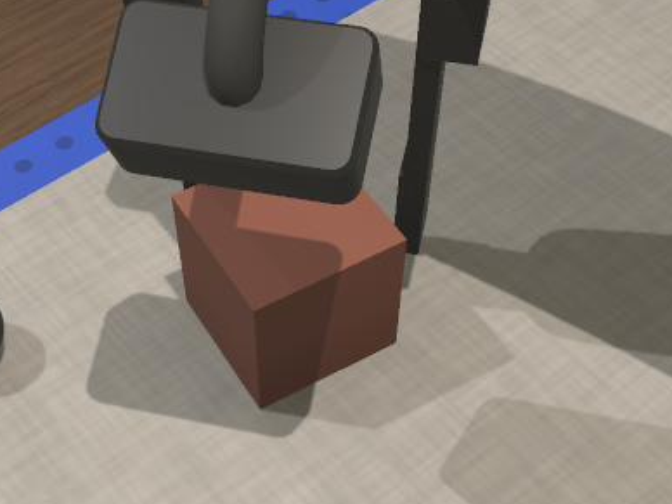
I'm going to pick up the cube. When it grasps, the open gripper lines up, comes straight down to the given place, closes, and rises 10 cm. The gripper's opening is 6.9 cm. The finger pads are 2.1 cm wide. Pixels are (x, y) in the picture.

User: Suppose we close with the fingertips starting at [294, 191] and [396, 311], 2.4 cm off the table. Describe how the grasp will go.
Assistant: It's held firmly, and lifts cleanly.
